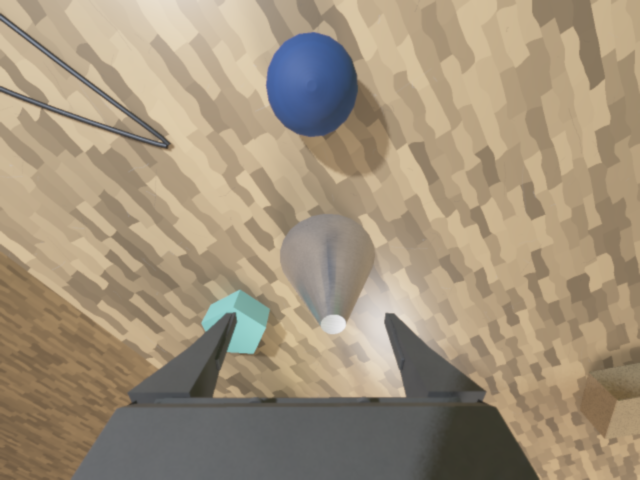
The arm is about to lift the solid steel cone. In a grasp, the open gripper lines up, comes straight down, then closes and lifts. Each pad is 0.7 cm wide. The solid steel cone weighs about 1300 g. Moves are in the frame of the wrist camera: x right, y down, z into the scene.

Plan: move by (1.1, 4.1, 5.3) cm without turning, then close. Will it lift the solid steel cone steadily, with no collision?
No
